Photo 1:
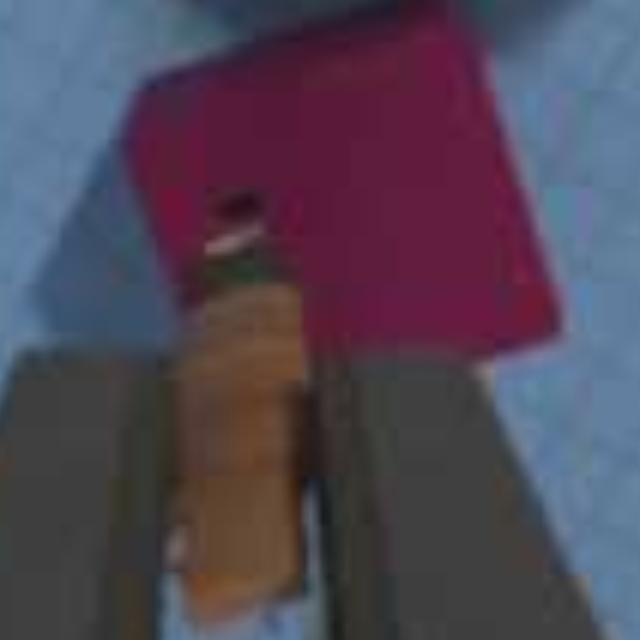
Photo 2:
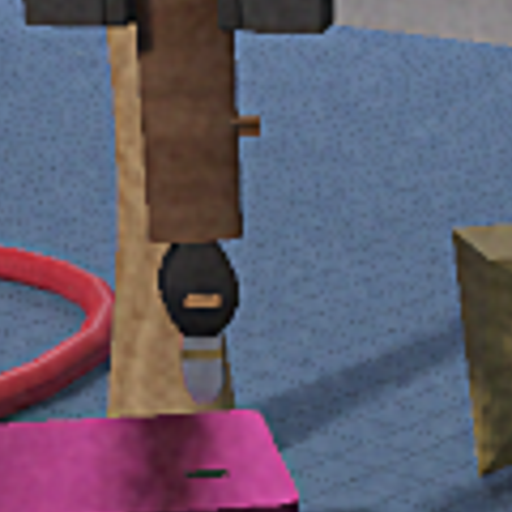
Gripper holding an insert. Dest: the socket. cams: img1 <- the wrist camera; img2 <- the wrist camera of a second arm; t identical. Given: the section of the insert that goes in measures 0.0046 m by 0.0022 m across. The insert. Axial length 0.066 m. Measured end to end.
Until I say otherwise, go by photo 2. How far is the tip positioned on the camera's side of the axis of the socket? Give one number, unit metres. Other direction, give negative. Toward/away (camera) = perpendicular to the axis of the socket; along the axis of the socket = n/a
-0.0001
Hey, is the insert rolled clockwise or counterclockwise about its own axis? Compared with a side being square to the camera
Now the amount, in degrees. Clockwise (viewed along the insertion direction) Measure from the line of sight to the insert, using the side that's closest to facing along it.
Unclear from this view: somewhere between 16.0° clockwise and 34.0° counterclockwise. A closer look or another angle would help.
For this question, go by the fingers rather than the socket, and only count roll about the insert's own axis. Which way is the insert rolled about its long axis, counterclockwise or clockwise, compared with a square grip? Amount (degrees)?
Unclear from this view: probably between 4.0° counterclockwise and 37.0° counterclockwise. A closer look or another angle would help.
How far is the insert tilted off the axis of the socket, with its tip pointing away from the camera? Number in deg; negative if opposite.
0.2
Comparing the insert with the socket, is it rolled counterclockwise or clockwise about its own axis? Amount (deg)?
Hard to tell from this view: probably between 6.0° clockwise and 28.0° counterclockwise. I'd look again from closer, or from another side.
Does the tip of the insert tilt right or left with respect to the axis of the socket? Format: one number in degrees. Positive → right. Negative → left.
0.6
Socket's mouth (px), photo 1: (237, 211)
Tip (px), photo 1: (237, 239)
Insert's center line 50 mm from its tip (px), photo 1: (243, 473)
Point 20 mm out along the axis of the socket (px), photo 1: (237, 278)
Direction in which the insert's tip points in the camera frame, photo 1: [0.01, -0.17, 0.99]
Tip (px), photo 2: (204, 402)
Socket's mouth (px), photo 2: (207, 473)
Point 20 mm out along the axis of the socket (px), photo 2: (200, 309)
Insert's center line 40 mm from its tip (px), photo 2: (186, 54)
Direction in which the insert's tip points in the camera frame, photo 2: [-0.01, 0.92, 0.39]
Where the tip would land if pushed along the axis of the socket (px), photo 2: (207, 473)
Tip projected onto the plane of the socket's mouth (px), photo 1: (237, 212)
